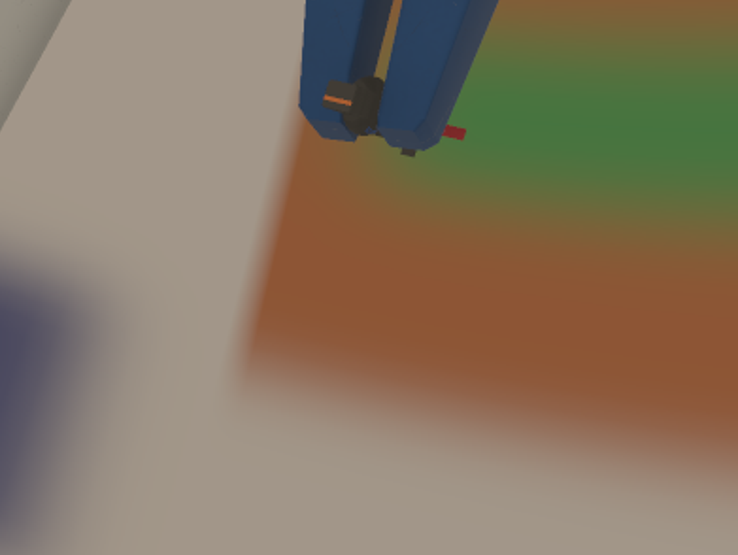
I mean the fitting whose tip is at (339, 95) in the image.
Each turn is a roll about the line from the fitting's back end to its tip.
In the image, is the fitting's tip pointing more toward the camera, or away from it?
Toward
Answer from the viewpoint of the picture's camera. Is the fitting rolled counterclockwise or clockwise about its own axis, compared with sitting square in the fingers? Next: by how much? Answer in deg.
7.7° clockwise
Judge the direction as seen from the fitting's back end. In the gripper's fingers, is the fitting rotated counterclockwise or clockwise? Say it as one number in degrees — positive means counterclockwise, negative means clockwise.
7.7
